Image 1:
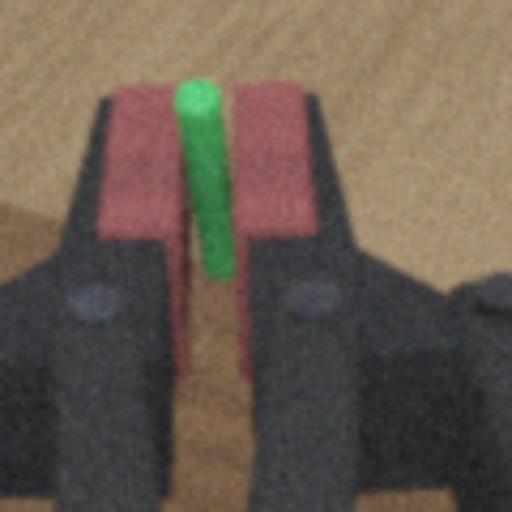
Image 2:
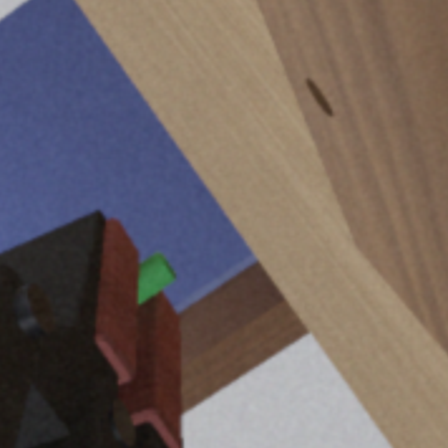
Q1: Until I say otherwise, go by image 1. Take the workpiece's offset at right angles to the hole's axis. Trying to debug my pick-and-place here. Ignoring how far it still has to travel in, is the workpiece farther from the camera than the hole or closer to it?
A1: Closer
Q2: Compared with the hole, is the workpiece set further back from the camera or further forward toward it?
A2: Further forward
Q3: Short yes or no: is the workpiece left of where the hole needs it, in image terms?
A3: Yes
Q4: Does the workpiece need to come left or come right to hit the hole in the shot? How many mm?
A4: Right, 5.7 mm
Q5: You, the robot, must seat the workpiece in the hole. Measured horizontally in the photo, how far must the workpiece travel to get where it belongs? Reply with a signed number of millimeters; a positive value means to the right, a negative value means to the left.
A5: +5.7 mm
